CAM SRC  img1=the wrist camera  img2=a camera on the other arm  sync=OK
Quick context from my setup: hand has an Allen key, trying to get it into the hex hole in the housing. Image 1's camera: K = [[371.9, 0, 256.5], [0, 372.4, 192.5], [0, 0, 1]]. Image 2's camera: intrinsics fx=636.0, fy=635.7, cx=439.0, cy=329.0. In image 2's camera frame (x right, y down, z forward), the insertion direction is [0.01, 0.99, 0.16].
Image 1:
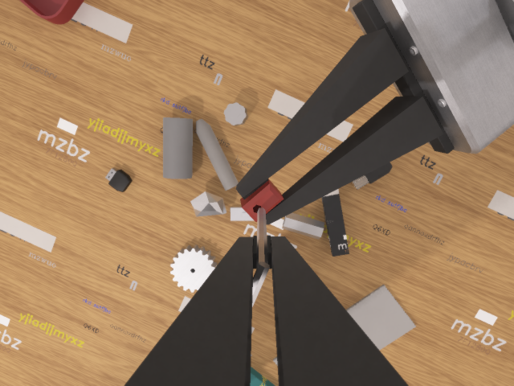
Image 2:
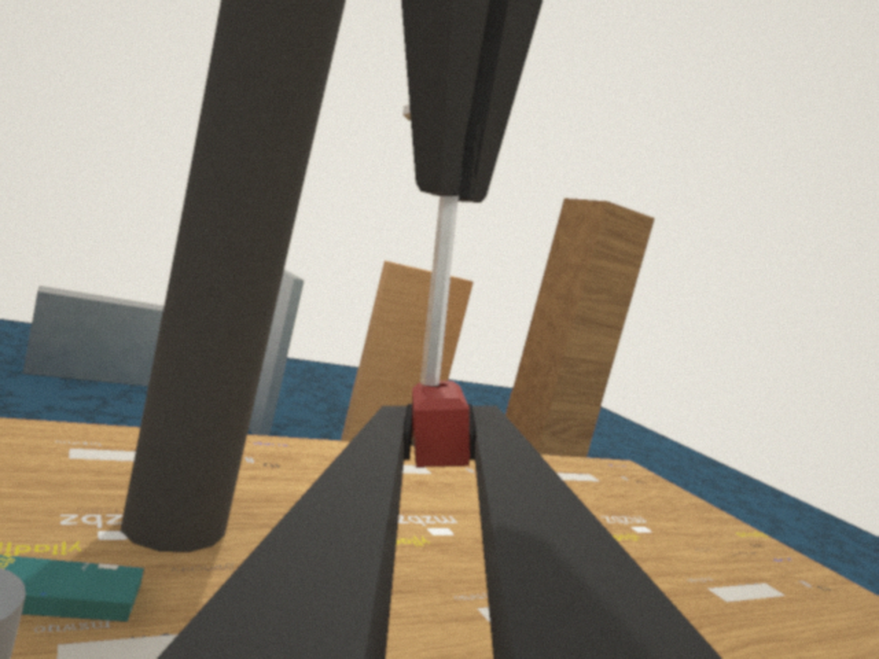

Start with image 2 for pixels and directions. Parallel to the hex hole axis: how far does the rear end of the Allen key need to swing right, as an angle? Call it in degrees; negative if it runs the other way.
-6

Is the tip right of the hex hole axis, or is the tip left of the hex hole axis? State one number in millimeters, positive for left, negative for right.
2.3

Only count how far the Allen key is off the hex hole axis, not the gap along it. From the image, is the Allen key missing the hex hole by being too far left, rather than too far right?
Yes

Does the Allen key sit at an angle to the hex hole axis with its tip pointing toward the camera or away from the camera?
toward

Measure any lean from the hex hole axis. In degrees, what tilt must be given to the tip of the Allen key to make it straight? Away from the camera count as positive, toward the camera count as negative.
+3°
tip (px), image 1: (261, 211)
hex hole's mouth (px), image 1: (257, 209)
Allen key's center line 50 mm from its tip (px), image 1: (262, 247)
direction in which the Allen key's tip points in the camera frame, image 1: [0.01, -0.27, 0.96]
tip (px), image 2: (429, 384)
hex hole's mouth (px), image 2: (438, 385)
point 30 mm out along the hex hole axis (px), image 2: (437, 266)
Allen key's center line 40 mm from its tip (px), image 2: (446, 224)
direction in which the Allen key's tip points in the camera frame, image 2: [-0.10, 0.99, 0.10]
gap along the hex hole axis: 0.4 mm
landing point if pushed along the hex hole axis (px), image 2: (429, 386)
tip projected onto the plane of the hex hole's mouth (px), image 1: (261, 210)
